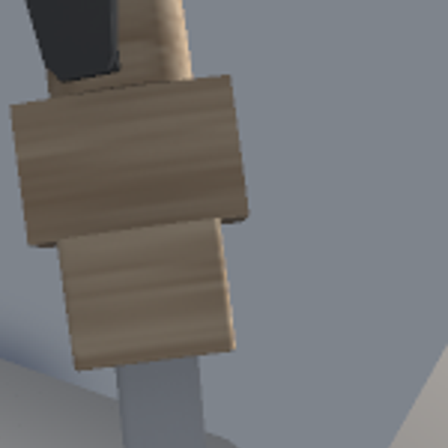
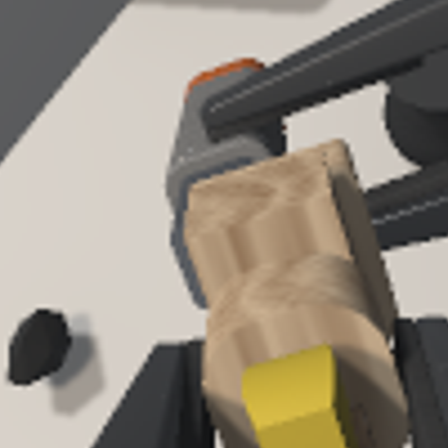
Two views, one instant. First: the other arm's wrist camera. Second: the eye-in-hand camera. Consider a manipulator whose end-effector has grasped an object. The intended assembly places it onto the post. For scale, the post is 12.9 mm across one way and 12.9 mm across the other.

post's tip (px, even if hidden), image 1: (155, 353)
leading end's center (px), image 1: (156, 354)
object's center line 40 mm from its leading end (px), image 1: (121, 89)
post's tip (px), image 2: (225, 257)
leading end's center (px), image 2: (290, 235)
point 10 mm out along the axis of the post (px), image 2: (224, 280)
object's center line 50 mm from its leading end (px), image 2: (305, 388)
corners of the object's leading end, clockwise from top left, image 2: (185, 185), (345, 135), (391, 284), (237, 331)
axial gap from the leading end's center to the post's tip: 0.6 mm
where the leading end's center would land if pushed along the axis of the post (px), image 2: (290, 234)
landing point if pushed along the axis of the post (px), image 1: (157, 358)
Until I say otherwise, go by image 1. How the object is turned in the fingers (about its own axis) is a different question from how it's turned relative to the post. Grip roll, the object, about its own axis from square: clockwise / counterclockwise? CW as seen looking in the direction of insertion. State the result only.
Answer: counterclockwise
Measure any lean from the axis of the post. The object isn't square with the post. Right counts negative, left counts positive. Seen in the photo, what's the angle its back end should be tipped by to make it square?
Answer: -2.0°
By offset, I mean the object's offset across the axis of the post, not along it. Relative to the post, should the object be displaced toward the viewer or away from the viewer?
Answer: Away from the viewer
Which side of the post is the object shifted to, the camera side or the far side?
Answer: The camera side, 9.5 mm.
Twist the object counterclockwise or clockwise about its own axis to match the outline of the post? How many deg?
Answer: counterclockwise, 1.9°
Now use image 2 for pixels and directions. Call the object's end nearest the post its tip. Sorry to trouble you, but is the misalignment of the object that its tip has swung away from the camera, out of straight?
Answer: No
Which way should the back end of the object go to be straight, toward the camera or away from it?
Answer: Toward the camera, by 2.0°.
